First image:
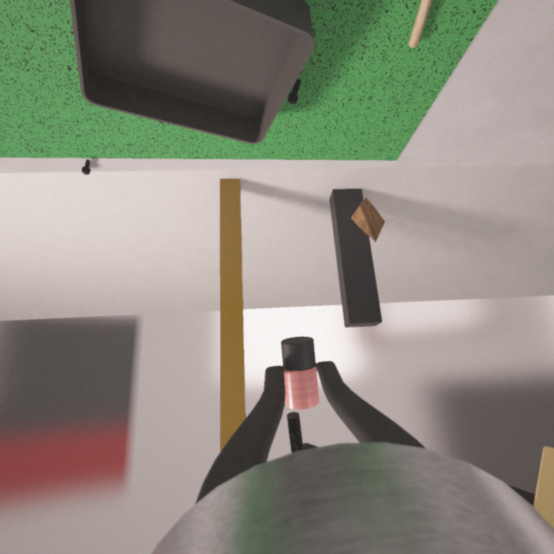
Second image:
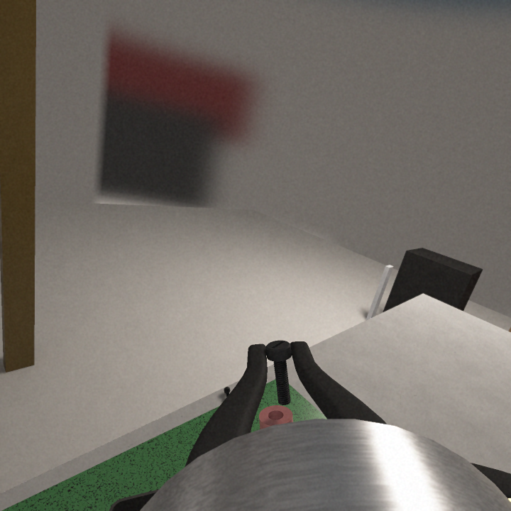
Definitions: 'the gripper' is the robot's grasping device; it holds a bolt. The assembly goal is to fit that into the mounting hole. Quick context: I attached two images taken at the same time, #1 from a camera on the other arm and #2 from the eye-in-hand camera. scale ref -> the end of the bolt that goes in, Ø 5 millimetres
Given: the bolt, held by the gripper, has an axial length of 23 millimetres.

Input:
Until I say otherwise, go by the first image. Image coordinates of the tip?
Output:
(292, 414)

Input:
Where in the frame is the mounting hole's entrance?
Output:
(302, 402)

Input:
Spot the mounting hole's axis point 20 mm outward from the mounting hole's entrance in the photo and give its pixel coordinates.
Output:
(307, 454)

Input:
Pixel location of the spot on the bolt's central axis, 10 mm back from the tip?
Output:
(296, 440)

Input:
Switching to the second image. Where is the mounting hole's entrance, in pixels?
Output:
(275, 415)

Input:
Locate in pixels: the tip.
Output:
(284, 401)

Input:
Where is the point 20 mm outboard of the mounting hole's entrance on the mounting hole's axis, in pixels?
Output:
(272, 364)

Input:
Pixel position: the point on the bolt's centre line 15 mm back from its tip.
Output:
(280, 364)

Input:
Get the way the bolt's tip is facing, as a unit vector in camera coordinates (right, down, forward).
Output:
[0.12, 0.99, 0.10]

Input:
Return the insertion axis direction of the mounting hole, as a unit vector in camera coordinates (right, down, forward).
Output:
[0.06, 0.99, 0.10]

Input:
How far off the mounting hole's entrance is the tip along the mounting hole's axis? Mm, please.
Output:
3.8 mm

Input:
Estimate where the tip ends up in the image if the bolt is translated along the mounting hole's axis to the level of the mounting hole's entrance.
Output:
(285, 411)

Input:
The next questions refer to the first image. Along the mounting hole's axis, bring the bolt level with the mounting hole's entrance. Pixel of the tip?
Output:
(292, 404)

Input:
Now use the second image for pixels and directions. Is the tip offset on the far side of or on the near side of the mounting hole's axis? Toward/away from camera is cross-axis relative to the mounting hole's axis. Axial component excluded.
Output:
far side

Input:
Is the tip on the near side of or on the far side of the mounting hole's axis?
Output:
far side

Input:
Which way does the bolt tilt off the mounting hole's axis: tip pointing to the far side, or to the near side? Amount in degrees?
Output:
0°

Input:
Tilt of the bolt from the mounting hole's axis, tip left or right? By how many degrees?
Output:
3° right

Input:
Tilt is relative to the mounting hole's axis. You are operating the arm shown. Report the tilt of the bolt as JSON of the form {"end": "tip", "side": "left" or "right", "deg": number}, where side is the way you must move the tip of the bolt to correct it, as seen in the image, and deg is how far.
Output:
{"end": "tip", "side": "left", "deg": 3}
